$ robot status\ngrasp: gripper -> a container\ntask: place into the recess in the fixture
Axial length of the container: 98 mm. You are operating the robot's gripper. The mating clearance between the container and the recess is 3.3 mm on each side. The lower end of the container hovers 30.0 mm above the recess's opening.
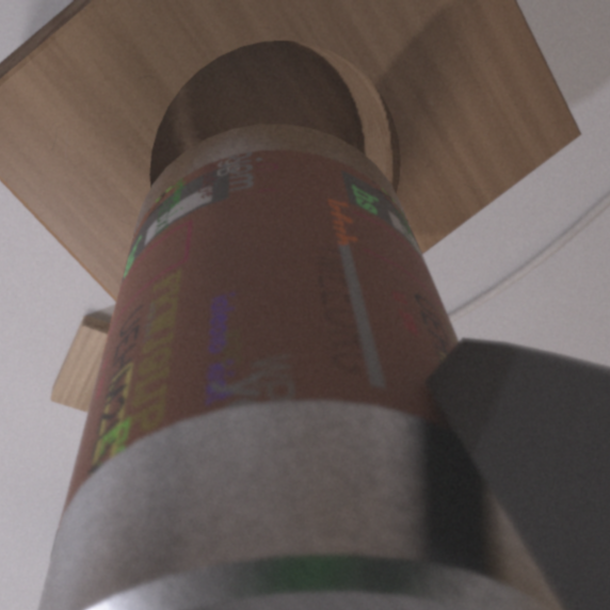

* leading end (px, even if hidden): (270,250)
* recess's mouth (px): (278,177)
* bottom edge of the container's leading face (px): (268,347)
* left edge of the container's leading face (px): (145,247)
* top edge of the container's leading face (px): (272,130)
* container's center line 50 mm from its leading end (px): (282,411)
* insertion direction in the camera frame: [-0.18, -0.38, 0.91]
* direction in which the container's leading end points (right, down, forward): [-0.02, -0.58, 0.82]
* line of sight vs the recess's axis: 17°
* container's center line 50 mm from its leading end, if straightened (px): (336,351)
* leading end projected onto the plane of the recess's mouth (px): (247,214)
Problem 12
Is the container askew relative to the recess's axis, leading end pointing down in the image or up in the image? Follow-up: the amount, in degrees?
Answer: up, 13°
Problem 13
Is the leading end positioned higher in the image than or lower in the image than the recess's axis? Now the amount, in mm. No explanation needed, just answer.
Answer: lower, 9.4 mm
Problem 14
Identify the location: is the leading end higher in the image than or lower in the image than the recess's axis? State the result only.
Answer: lower
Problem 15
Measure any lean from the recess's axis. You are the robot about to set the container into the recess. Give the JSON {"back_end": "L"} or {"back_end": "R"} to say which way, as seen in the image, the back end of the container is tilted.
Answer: {"back_end": "L"}
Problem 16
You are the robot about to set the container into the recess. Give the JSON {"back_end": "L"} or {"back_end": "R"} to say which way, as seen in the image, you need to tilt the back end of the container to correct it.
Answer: {"back_end": "R"}
